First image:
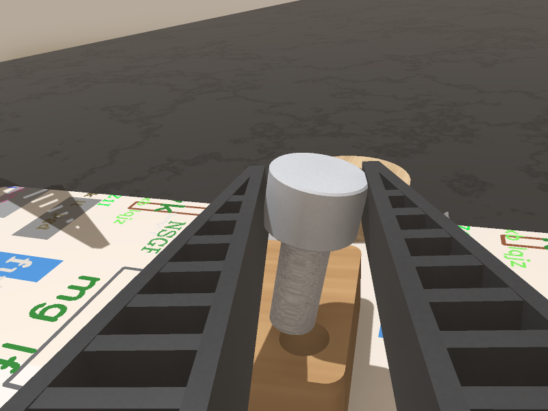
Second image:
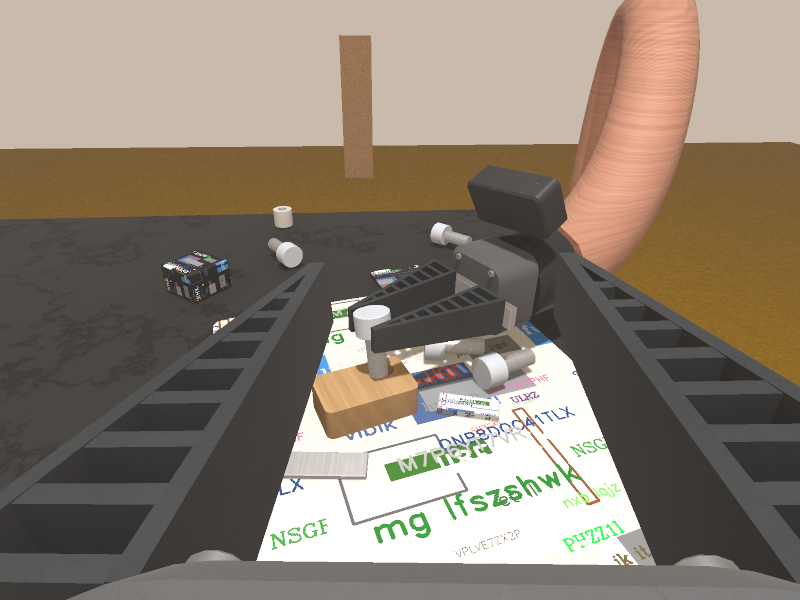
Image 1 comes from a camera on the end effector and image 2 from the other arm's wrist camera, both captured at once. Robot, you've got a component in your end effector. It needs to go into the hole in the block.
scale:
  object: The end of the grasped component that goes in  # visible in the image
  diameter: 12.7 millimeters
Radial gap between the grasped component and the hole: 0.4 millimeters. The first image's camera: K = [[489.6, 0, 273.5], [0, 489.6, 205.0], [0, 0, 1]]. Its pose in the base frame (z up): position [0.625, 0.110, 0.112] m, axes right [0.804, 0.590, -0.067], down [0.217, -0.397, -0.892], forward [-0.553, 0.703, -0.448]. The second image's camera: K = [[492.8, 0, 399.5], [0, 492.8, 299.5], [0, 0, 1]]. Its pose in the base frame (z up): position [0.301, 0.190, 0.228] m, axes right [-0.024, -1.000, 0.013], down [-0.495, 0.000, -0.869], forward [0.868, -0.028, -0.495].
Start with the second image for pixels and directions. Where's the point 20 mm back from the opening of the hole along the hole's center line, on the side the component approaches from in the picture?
(383, 345)
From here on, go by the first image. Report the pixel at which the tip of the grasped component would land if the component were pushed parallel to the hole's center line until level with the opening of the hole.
(292, 322)
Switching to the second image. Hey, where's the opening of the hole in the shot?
(383, 369)
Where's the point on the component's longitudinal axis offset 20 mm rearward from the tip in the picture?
(375, 346)
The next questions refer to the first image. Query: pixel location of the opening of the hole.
(304, 337)
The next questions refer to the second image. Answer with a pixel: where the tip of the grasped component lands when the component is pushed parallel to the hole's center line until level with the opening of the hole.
(378, 375)
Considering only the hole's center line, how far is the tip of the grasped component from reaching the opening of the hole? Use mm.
1.4 mm
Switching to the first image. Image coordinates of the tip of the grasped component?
(292, 318)
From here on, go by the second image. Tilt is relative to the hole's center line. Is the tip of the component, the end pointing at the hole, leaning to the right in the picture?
Yes
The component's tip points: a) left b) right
b
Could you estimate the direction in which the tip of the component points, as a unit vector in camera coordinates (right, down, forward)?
[0.09, 0.93, 0.35]
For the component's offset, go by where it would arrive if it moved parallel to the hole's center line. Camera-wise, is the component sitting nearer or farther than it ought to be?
nearer
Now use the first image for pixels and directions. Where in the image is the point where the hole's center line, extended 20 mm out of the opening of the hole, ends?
(301, 275)
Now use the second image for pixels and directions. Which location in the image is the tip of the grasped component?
(378, 373)
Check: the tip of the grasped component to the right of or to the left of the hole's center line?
left
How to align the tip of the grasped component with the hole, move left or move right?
right
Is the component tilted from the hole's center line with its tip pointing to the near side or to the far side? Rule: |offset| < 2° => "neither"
near side
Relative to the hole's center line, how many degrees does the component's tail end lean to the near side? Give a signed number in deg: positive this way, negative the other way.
-10
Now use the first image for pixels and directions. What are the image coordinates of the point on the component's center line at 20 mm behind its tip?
(303, 258)
